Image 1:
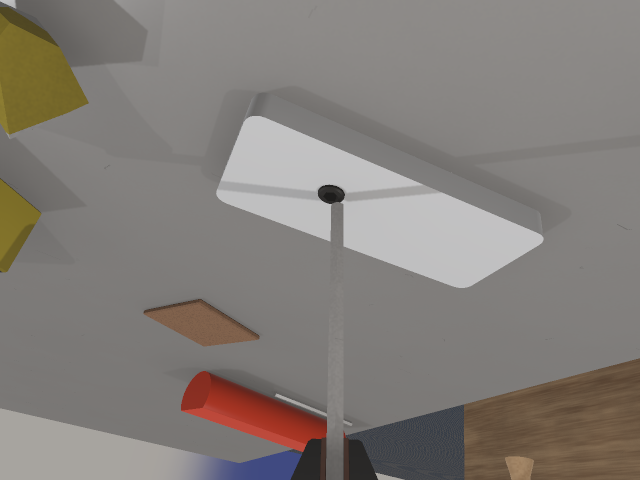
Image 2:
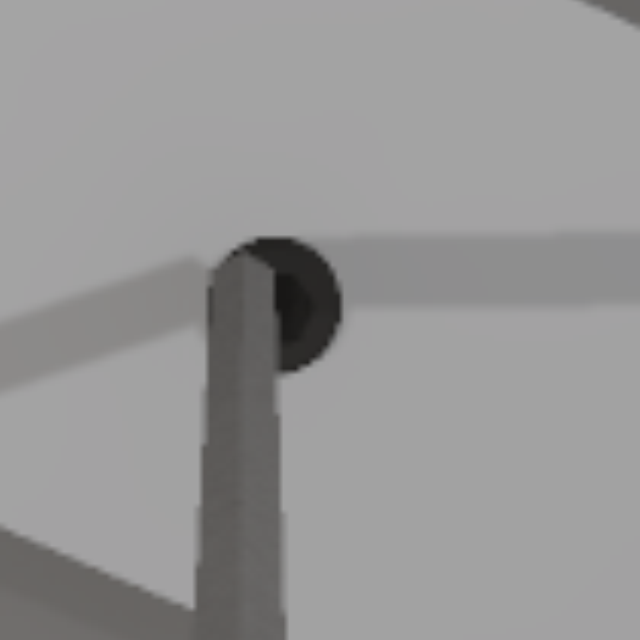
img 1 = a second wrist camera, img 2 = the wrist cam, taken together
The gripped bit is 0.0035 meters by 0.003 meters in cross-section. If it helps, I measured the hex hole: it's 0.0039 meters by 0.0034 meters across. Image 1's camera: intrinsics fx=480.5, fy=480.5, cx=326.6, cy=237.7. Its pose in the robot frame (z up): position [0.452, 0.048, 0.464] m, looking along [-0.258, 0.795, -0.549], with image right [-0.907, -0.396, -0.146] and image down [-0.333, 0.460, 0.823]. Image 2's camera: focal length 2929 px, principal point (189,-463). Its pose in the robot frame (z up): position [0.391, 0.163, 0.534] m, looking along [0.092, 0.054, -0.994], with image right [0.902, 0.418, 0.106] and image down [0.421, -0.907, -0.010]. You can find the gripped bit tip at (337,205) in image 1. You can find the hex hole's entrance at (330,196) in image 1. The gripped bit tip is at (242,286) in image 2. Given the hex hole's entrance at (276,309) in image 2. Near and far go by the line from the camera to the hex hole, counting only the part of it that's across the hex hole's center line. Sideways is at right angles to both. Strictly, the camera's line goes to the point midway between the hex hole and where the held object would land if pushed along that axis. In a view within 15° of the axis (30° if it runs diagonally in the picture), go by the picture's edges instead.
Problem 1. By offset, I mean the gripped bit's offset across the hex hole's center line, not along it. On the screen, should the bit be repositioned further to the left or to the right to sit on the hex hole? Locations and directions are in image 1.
It should be repositioned further to the left.
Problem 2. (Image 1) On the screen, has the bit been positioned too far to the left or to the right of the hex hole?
It has been positioned too far to the right.
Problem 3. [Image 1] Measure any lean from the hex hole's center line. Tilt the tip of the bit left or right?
Right
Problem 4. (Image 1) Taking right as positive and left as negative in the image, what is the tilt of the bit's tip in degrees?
-7°
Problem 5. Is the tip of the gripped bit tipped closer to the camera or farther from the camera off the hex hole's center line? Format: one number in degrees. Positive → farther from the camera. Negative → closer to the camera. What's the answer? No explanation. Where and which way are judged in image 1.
+2
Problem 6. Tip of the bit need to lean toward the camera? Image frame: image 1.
Yes
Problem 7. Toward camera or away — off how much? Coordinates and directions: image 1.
1.3 mm away from the camera.
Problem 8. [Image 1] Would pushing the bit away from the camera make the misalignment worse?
Yes
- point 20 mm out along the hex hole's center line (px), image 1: (318,266)
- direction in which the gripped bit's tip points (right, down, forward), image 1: [0.02, -0.82, 0.57]
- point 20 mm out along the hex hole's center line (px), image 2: (340,428)
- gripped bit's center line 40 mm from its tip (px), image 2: (239,590)
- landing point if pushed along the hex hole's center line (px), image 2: (239,279)
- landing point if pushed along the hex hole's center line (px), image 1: (338,201)
